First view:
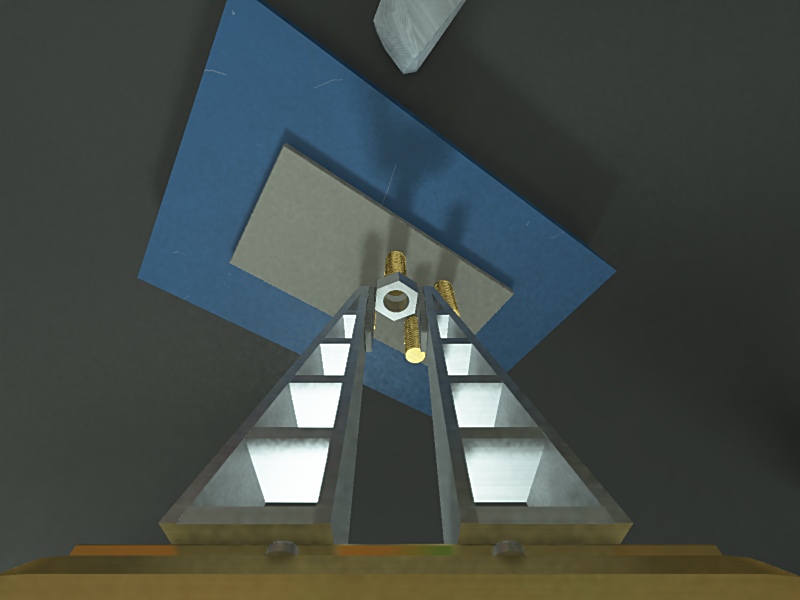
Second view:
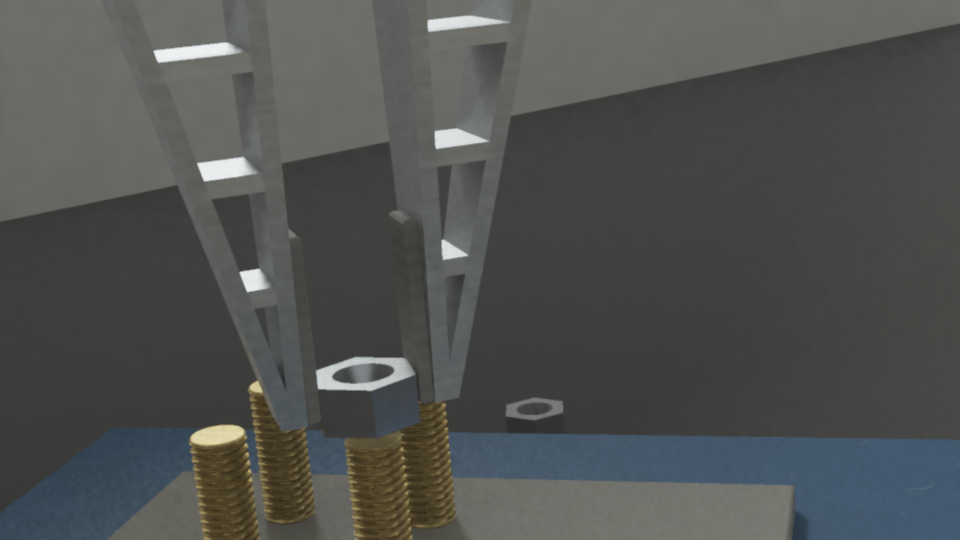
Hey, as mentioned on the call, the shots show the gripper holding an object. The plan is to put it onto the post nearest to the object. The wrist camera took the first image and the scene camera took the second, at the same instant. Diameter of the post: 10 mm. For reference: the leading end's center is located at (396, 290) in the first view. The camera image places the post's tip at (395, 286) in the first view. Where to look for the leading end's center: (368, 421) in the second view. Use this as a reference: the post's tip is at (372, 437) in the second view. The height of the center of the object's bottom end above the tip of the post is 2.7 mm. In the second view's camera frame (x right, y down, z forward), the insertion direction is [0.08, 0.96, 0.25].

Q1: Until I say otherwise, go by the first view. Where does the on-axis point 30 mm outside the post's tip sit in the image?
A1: (395, 327)
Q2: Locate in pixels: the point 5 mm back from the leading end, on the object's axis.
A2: (396, 297)
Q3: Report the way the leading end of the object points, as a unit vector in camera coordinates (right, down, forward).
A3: [0.00, -0.53, 0.85]
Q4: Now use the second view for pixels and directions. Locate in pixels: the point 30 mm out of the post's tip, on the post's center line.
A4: (354, 263)
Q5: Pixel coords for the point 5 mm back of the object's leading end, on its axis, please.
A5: (365, 393)
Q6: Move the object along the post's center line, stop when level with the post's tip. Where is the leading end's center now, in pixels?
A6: (370, 436)
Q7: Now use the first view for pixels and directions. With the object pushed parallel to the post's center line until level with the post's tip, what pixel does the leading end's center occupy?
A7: (396, 287)
